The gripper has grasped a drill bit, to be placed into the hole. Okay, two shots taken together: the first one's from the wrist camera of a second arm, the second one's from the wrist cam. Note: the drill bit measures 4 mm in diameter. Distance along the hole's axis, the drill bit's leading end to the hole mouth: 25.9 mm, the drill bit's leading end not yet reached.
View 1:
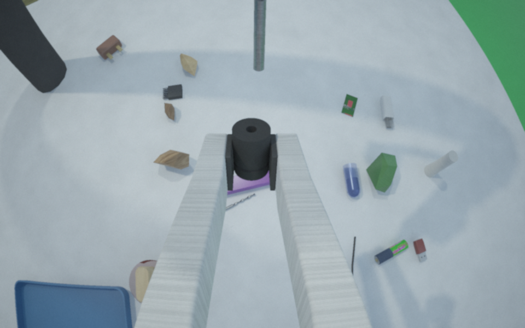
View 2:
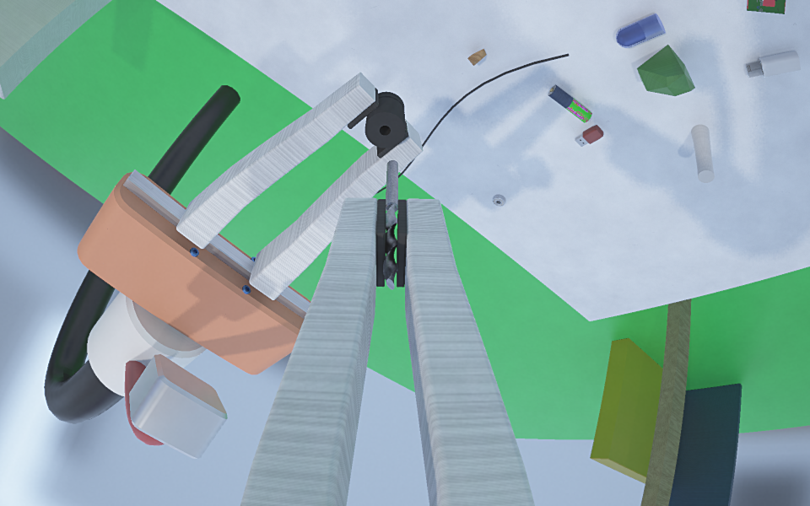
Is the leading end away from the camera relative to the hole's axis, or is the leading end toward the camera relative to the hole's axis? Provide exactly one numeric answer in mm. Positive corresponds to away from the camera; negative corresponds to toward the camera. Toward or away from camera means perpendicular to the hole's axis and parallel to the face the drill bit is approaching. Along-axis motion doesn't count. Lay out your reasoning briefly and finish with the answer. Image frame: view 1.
View 1: leading end at (258, 69), hole at (251, 129)
View 2: leading end at (392, 164), hole at (384, 130)
Let g be the gap along the axis, d the offset away from view 1's camera, and s the offset to the right in view 1
s ≈ 2.6 mm
In view 1 it looks 21.8 mm out along the axis: 0.79 g + 0.61 d - 0.01 s = 21.8
In view 2 it looks 11.8 mm out along the axis: 0.44 g - 0.62 d + 0.65 s = 11.8
Solving: g = 26.0 mm, d = 2.1 mm
So: 2.1
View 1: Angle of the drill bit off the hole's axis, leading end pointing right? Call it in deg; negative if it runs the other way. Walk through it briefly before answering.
Leading end at (258, 69)
20 mm back along its center line: (259, 17)
If it were straight, that would be at (259, 17)
The difference has a component of 0.0 px right
At about 3.03 px/mm, that's 0.0 / 3.03 = 0.0 mm
Its back end leans asin(0.0 / 20) = 0° that way
So: 0
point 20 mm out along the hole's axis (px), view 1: (251, 86)
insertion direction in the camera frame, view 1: [-0.02, 0.71, 0.70]
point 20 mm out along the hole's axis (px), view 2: (383, 154)
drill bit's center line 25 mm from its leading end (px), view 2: (391, 205)
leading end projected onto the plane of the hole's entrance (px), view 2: (393, 131)
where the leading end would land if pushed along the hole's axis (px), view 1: (257, 126)
